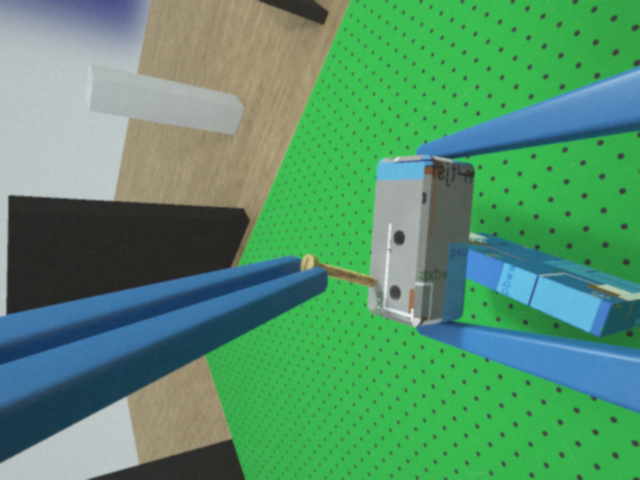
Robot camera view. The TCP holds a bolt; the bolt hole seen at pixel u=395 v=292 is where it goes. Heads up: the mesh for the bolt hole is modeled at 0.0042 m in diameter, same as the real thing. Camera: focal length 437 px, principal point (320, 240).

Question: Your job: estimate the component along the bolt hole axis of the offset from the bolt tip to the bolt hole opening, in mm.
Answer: 1 mm
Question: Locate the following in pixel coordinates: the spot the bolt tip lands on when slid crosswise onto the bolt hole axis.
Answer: (393, 292)
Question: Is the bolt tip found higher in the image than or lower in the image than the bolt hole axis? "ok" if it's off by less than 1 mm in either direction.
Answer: Higher
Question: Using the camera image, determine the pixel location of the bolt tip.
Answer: (373, 282)
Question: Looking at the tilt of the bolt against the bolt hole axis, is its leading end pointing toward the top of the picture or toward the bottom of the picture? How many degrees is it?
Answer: Down, 14 deg
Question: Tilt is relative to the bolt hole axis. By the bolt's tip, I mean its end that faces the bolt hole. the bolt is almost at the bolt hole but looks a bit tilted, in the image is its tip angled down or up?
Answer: its tip is angled down.
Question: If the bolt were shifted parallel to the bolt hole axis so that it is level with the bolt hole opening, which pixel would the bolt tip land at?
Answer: (375, 282)
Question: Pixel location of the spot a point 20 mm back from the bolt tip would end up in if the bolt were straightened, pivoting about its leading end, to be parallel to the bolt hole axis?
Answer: (316, 286)
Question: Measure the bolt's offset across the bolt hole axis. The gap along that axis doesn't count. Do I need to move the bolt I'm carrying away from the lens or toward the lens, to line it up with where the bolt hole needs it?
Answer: I need to move it toward the lens.
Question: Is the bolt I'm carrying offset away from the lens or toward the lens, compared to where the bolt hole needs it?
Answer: It's offset away from the lens.
